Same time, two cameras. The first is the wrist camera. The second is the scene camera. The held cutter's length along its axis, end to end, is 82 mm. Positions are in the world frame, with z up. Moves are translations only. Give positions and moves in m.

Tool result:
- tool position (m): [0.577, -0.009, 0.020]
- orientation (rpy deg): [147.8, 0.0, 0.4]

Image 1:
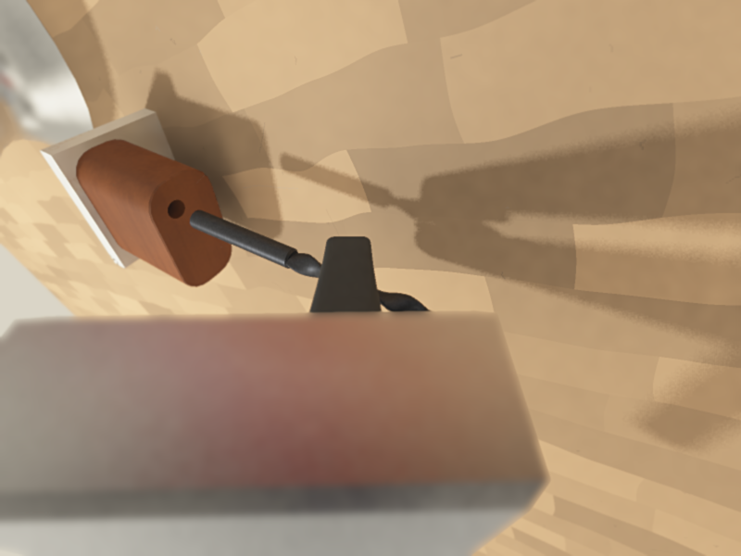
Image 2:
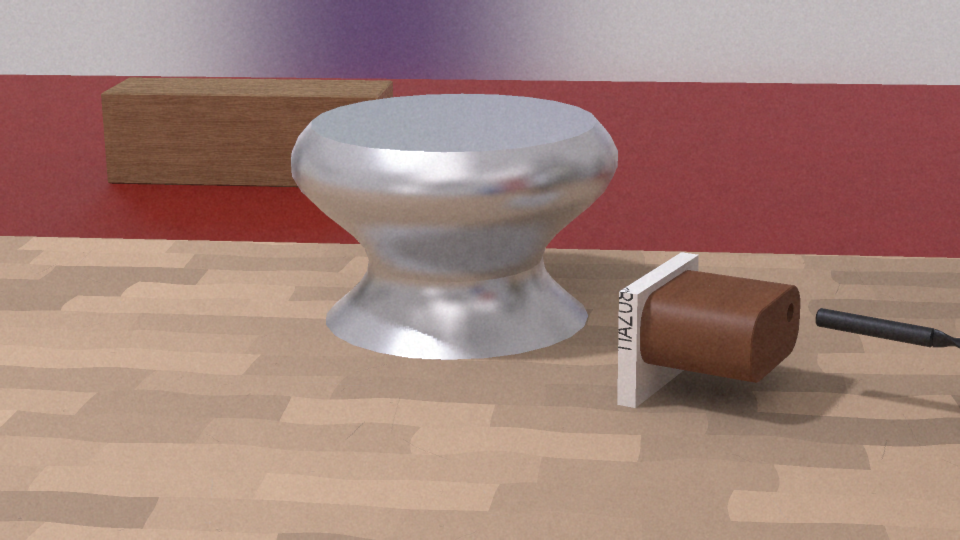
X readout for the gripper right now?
0.577 m
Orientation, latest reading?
[147.8, 0.0, 0.4]
